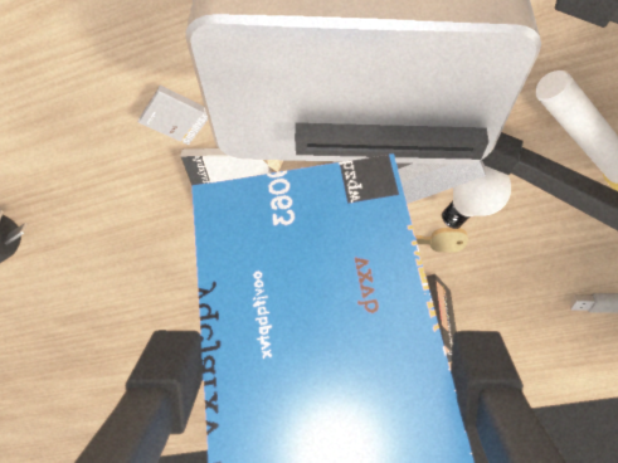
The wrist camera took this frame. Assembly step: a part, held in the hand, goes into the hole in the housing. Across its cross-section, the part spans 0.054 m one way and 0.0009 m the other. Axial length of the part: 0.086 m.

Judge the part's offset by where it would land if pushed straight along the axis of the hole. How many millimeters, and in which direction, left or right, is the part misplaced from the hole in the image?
28.4 mm, left

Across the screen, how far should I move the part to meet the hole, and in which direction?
28.4 mm to the right

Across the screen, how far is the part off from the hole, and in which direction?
28.4 mm to the left

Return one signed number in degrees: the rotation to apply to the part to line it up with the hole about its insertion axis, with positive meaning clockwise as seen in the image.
2

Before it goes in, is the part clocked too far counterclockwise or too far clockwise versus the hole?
counterclockwise

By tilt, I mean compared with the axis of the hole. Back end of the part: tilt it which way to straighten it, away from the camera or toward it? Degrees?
Toward the camera, 5°

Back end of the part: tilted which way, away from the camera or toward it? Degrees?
Away from the camera, 5°

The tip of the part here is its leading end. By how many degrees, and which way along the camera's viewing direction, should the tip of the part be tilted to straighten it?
5° away from the camera

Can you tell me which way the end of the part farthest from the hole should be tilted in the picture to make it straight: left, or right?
Left

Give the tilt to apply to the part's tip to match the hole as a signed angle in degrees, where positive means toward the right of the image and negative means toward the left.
+11°

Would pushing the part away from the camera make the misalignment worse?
No

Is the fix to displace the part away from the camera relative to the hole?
Yes
